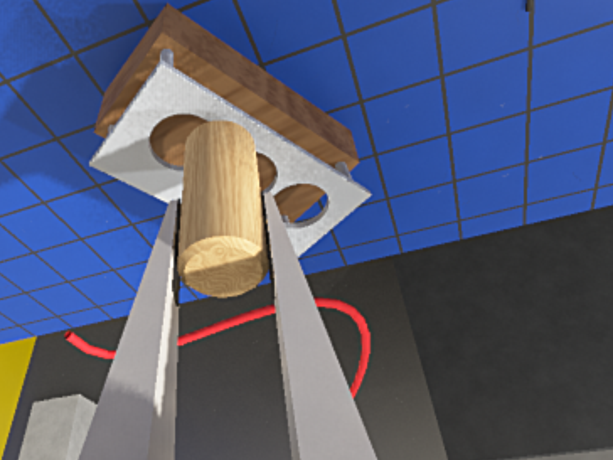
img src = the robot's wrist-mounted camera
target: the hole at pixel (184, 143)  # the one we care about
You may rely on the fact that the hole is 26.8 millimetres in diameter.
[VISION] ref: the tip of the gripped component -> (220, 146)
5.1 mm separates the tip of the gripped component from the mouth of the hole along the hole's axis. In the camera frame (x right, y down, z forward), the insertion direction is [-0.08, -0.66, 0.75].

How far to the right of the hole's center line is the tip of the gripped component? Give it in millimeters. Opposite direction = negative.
13.4
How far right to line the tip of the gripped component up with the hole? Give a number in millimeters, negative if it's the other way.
-13.4
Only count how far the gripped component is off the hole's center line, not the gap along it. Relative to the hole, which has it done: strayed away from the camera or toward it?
toward
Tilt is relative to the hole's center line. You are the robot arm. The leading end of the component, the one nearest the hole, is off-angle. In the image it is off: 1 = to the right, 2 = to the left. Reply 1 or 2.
1
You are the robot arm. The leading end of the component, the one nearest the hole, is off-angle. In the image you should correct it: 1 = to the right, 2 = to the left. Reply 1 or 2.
2
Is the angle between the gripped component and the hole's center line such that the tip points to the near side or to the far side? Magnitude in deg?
0°
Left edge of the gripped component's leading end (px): (190, 147)
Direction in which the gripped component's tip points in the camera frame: [-0.03, -0.66, 0.75]
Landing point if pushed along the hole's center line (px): (219, 138)
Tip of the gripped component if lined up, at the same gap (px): (184, 151)
